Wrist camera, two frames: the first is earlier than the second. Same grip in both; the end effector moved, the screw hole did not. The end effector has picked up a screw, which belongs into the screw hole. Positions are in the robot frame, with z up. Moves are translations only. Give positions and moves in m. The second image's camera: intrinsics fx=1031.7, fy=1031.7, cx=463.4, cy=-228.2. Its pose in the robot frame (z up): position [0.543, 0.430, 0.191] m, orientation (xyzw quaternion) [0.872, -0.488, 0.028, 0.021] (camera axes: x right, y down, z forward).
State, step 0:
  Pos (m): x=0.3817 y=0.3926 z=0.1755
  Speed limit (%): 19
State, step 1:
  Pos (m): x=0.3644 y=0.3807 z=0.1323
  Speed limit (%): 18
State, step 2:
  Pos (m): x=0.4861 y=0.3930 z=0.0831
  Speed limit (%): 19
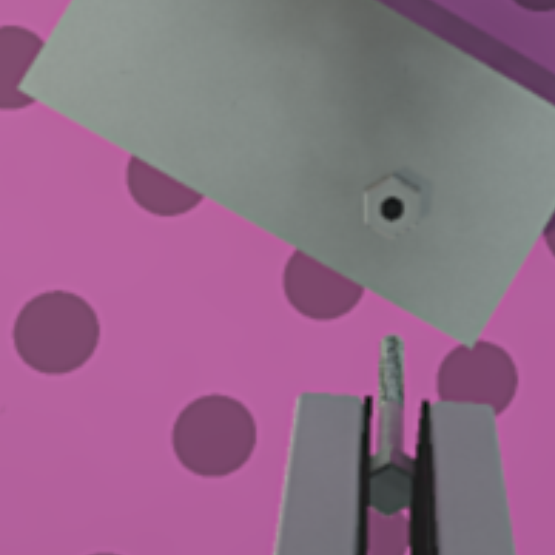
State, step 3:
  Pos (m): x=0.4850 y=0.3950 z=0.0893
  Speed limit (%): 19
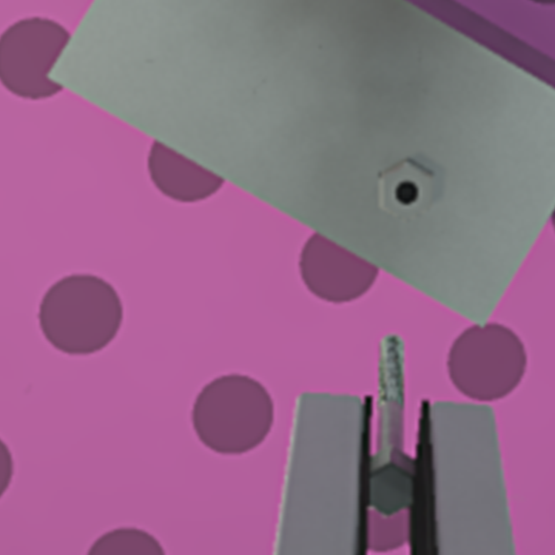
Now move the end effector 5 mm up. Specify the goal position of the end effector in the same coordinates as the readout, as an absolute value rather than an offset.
x=0.4850 y=0.3950 z=0.0943
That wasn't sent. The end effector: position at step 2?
x=0.4861 y=0.3930 z=0.0831
